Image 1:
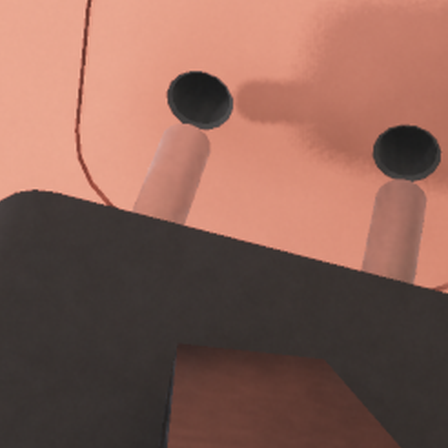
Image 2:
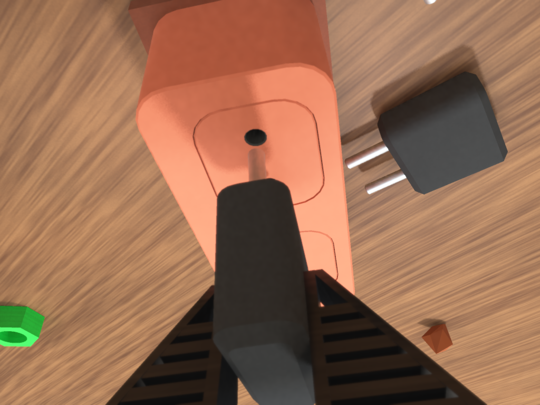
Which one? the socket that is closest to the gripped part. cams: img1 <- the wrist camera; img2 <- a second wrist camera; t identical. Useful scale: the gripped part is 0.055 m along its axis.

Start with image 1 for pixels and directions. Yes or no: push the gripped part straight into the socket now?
Yes. It's lined up and straight, so guide it straight in.
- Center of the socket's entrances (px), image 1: (303, 127)
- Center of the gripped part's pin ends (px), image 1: (294, 169)
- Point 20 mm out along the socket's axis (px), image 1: (263, 270)
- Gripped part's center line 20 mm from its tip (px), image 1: (251, 324)
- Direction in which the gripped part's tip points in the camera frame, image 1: [0.20, -0.71, 0.67]
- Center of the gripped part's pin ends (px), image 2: (263, 178)
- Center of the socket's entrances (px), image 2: (262, 162)
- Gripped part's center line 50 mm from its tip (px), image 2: (274, 358)
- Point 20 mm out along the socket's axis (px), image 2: (266, 218)
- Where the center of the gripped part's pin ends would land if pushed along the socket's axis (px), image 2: (262, 162)
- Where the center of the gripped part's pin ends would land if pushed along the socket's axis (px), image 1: (305, 128)
